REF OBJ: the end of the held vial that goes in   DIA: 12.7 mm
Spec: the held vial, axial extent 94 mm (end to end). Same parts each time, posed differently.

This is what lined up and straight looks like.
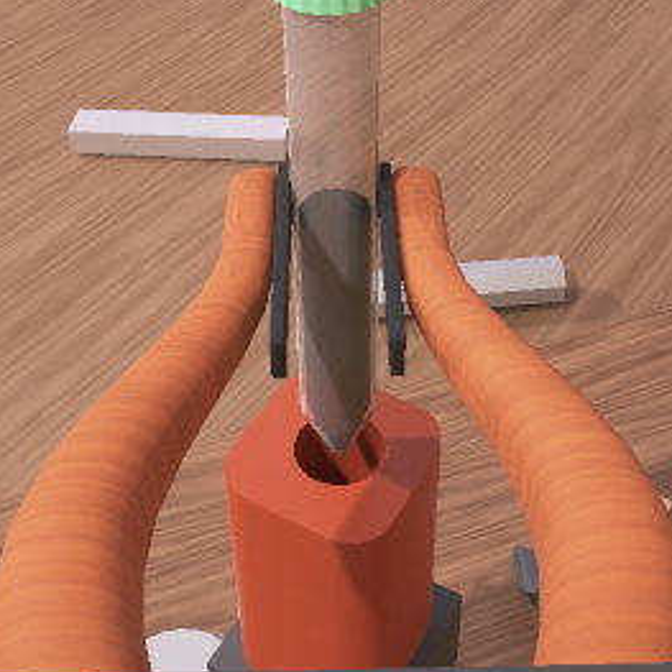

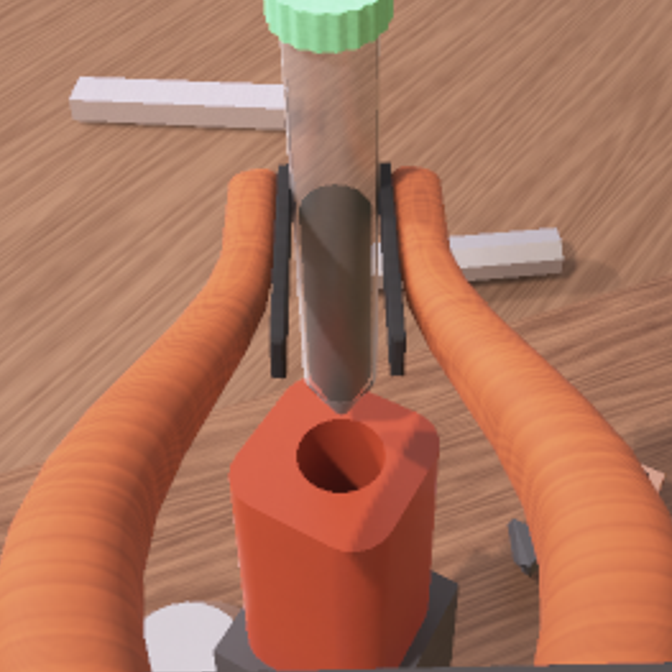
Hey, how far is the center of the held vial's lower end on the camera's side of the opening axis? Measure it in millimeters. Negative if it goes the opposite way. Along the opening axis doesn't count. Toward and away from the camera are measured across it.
-5.8
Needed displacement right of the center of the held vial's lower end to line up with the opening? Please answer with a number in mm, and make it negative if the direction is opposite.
-0.2
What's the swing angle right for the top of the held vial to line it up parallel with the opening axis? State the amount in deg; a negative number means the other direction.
1
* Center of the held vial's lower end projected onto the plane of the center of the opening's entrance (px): (342, 428)

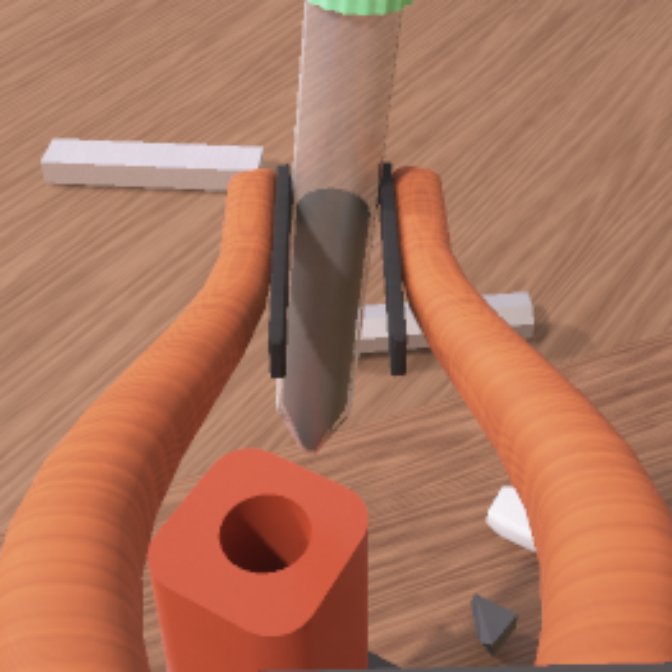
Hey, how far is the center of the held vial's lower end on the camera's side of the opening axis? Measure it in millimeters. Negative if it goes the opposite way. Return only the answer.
-8.0
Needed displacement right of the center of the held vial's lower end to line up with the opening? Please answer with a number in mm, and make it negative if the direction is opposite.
-8.5
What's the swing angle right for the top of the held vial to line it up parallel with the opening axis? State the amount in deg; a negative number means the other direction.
-5
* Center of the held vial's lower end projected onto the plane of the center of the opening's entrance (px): (311, 490)

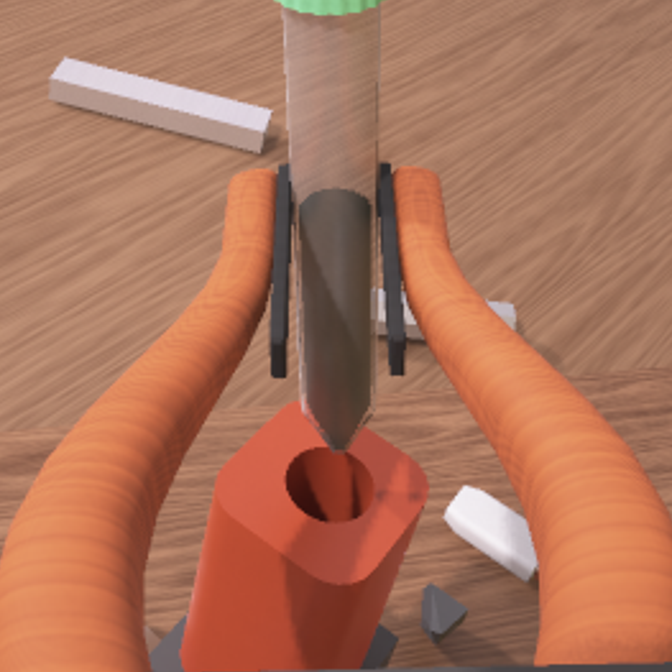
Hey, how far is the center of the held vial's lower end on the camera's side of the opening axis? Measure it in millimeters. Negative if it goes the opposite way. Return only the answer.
-2.0
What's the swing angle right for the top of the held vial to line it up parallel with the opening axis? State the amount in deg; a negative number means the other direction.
12
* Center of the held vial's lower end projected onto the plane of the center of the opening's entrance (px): (331, 474)

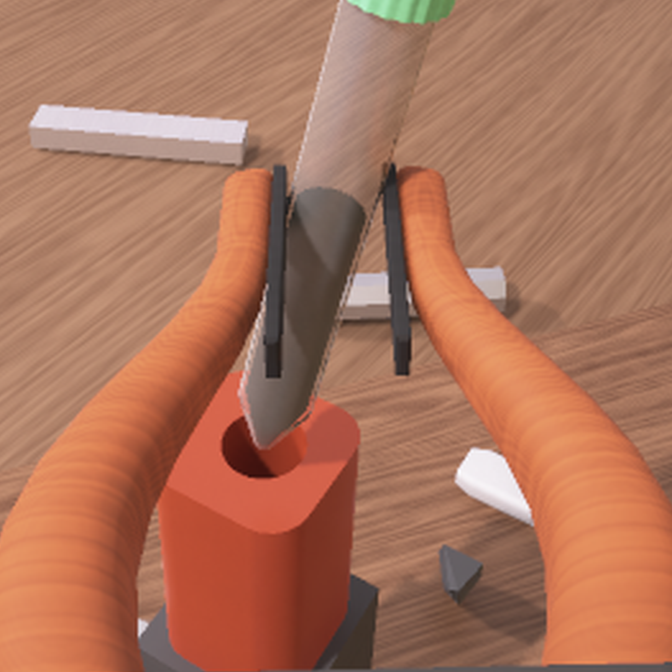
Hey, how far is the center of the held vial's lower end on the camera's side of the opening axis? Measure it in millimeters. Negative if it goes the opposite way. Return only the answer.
9.2
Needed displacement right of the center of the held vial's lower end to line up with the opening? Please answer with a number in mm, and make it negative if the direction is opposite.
0.1
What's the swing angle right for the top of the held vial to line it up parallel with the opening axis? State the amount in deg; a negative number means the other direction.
-11
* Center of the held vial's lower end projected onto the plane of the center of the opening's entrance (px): (263, 484)

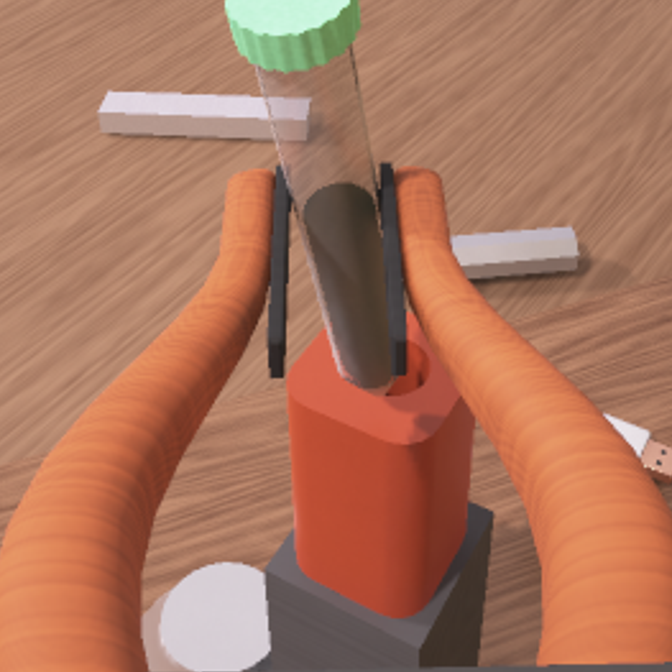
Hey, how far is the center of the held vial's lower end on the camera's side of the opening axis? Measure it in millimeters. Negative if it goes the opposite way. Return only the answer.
11.7
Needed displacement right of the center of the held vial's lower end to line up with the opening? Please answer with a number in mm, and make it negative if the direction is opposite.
1.9
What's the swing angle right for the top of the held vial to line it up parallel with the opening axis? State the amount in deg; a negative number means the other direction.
7
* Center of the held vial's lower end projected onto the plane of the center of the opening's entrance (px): (378, 411)
